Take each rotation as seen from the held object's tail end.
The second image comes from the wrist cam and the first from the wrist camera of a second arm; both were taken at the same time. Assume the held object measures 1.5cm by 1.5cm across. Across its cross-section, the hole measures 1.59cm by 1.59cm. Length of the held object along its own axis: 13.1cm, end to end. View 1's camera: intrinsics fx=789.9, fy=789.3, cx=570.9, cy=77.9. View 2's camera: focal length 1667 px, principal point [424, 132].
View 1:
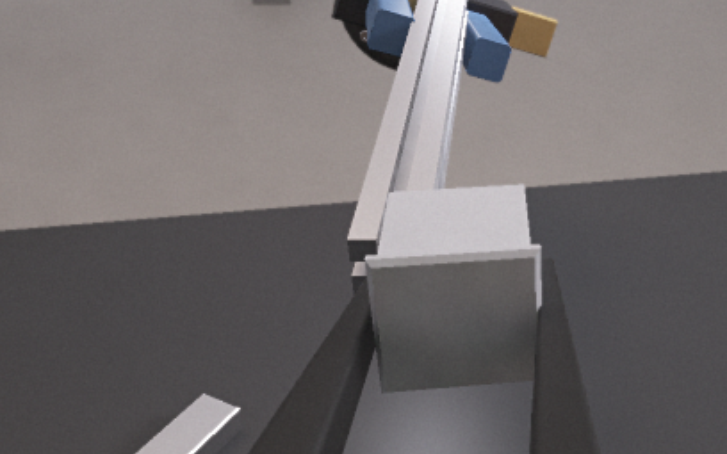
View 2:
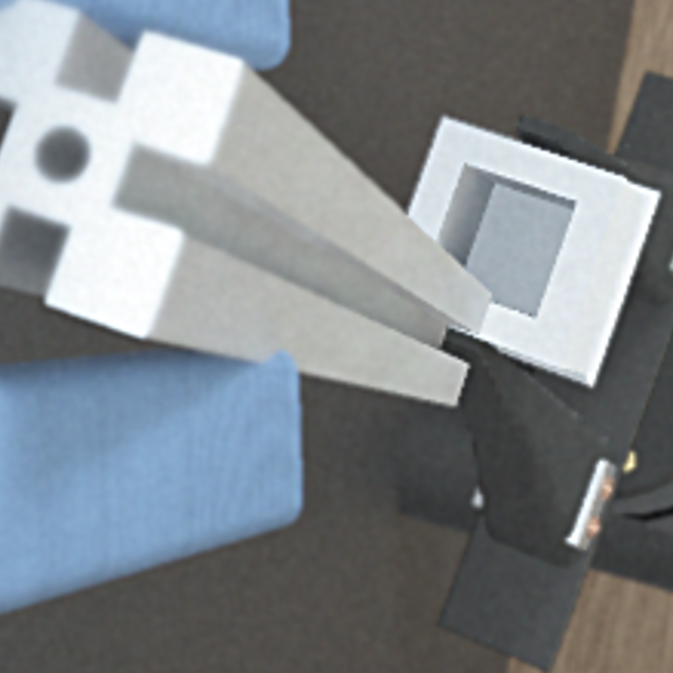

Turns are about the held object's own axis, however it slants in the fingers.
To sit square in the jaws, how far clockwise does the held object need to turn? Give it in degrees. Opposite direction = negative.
-20

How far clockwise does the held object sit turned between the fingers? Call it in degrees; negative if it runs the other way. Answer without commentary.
20

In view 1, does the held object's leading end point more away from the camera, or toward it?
Toward
